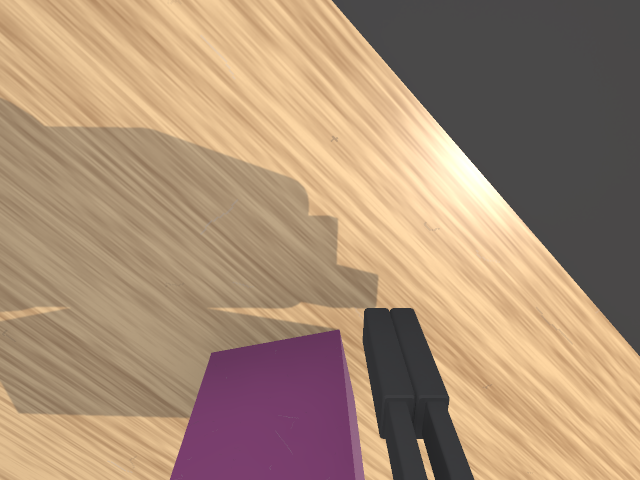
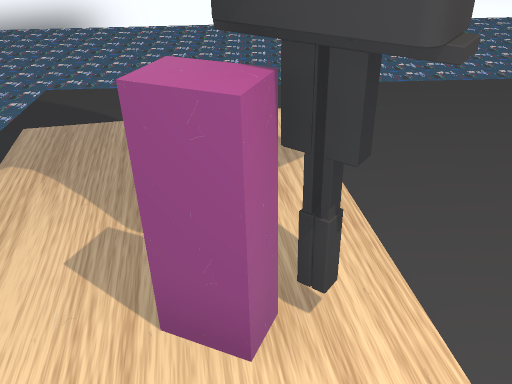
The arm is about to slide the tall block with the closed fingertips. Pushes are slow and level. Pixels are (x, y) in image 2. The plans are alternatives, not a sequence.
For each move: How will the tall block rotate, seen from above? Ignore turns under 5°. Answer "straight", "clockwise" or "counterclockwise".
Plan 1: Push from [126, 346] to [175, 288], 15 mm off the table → clockwise
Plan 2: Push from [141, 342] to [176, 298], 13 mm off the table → clockwise
